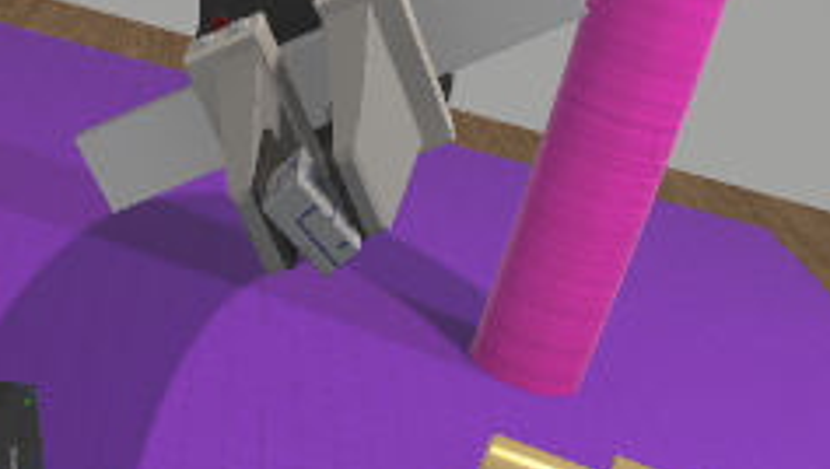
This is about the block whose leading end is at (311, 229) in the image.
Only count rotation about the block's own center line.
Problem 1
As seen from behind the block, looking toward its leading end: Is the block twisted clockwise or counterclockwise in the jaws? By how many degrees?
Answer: 18° clockwise

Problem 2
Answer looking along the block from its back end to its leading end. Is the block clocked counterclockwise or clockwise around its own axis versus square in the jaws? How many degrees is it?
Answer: 18° clockwise

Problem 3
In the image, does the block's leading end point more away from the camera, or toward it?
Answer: Toward
